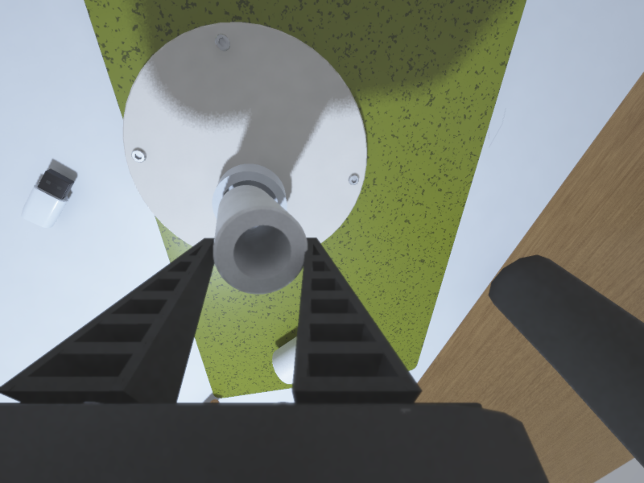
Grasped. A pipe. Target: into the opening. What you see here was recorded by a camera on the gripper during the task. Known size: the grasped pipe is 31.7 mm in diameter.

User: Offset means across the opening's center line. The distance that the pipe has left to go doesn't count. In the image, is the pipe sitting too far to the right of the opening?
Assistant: No
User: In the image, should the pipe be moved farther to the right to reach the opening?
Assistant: Yes
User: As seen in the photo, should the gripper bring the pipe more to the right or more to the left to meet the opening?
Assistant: It should bring it more to the right.
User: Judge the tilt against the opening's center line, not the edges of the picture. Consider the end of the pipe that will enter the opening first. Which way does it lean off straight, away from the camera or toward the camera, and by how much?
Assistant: Away from the camera, 15°
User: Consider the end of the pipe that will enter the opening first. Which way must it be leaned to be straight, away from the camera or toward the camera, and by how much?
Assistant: Toward the camera, 15°
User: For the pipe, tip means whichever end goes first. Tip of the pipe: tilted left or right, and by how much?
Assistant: Left by 6°
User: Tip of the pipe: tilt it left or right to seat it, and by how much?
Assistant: Right by 6°
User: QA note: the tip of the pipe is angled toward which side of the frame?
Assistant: Left
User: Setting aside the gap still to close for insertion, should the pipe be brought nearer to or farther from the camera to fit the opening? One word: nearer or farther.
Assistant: nearer
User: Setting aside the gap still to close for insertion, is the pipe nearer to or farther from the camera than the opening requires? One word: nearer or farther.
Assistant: farther
